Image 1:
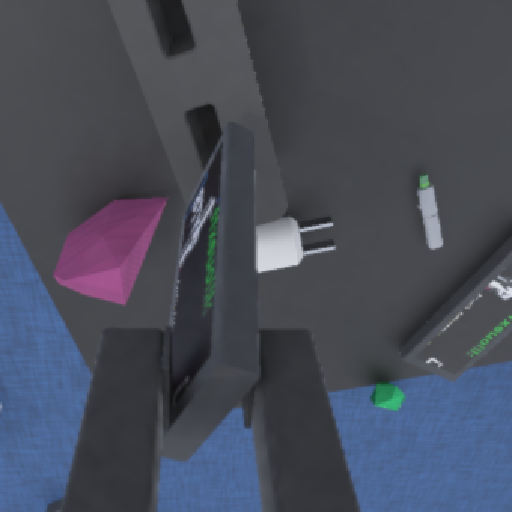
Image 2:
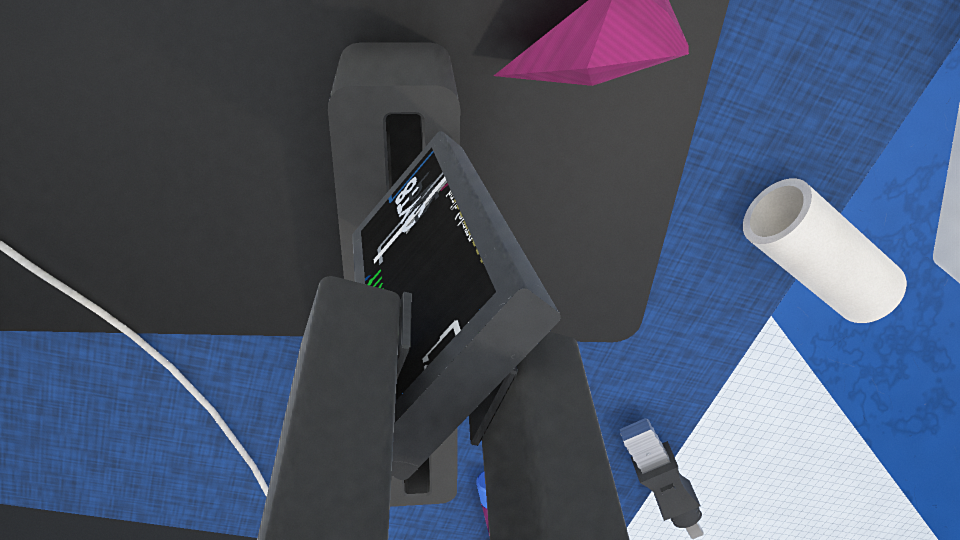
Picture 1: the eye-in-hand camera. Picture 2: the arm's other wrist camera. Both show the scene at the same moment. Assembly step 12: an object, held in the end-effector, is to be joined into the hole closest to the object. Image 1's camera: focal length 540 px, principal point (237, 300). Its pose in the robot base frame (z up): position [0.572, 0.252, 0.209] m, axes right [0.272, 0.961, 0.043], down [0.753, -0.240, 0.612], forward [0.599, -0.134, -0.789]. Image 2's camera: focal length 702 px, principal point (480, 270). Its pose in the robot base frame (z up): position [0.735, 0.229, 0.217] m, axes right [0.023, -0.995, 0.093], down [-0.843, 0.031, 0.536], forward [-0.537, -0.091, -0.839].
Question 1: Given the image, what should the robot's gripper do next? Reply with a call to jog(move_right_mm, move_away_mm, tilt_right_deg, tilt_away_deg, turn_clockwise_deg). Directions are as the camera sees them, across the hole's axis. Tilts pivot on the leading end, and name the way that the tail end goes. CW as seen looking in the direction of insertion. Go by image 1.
jog(0.1, -0.4, 3, -8, -41)

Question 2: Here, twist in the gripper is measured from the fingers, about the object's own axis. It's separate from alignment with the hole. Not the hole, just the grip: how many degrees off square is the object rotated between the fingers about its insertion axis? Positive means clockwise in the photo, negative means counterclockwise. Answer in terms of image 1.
22°

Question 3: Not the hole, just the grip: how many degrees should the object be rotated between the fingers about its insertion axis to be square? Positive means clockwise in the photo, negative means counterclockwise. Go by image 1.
-22°
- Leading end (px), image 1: (216, 175)
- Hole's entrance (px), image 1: (216, 163)
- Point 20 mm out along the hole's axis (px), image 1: (217, 189)
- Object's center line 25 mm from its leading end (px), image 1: (213, 220)
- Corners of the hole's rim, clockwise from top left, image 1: (184, 112), (213, 103), (245, 209), (220, 216)
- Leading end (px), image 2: (407, 193)
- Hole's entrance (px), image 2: (406, 181)
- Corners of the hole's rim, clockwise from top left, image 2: (385, 115), (421, 114), (424, 241), (391, 242)
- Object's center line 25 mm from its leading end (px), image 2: (416, 227)
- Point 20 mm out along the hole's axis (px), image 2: (406, 214)
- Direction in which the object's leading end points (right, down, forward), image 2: [-0.18, -0.43, 0.89]
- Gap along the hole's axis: 8.4 mm
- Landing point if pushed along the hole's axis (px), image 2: (406, 180)
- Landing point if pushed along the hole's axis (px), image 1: (216, 164)
